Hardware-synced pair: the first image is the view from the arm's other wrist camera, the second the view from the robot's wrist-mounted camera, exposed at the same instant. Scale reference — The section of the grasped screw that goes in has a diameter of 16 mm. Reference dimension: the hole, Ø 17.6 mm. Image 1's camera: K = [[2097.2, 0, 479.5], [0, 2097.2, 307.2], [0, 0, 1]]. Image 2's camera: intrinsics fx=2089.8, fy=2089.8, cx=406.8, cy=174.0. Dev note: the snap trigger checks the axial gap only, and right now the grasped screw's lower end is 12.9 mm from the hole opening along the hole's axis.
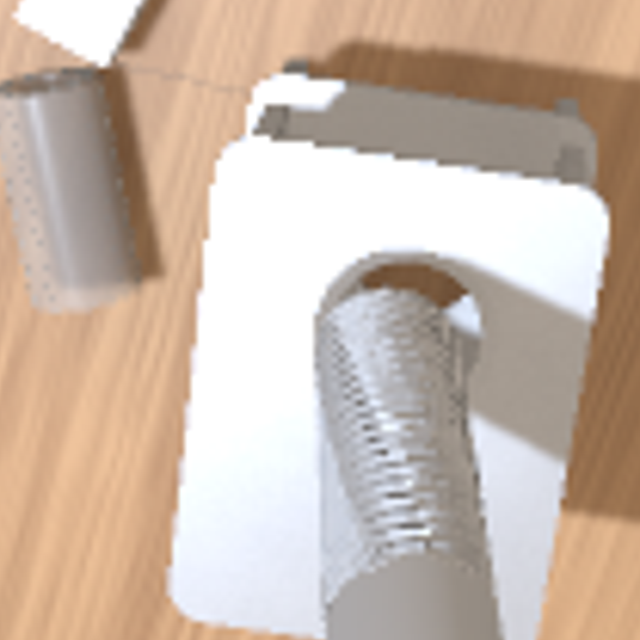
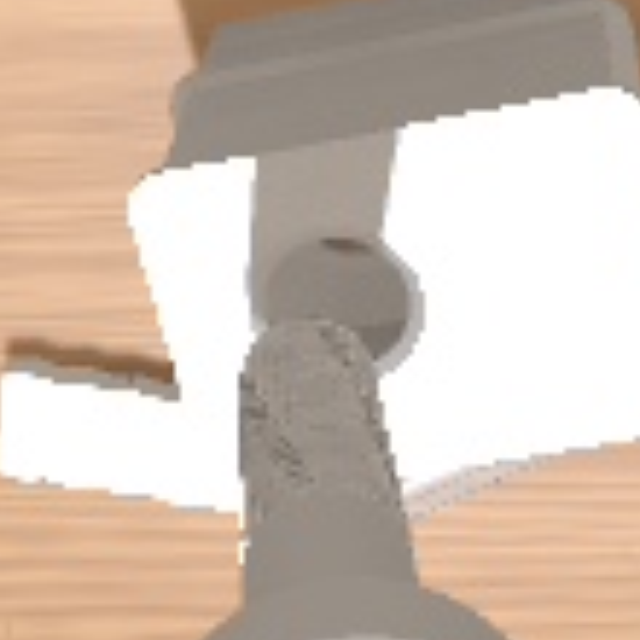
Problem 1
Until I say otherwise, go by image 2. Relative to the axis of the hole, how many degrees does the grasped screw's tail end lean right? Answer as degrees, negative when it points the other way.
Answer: 5.6
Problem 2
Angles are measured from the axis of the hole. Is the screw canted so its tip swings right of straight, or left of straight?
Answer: Left
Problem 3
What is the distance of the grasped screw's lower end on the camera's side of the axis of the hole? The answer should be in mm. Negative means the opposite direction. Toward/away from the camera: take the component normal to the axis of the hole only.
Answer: -3
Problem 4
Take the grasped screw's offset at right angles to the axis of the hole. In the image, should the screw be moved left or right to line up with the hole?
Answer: Right
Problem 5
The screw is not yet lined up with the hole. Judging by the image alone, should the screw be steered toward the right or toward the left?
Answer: Toward the right
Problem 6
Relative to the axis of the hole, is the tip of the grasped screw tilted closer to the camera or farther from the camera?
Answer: Farther
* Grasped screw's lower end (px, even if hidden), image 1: (385, 347)
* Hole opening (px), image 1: (405, 336)
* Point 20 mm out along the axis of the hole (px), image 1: (396, 399)
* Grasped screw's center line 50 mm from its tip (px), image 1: (412, 626)
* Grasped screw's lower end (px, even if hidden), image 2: (306, 380)
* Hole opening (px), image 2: (336, 309)
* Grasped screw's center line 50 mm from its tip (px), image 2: (328, 568)
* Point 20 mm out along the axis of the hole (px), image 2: (323, 392)
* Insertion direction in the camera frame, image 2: [0.04, -0.39, 0.92]
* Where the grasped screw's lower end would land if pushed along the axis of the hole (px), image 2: (315, 328)
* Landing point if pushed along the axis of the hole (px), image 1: (392, 309)
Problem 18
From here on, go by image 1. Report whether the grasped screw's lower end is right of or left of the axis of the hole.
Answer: Left
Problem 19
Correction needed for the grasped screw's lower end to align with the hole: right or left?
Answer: Right
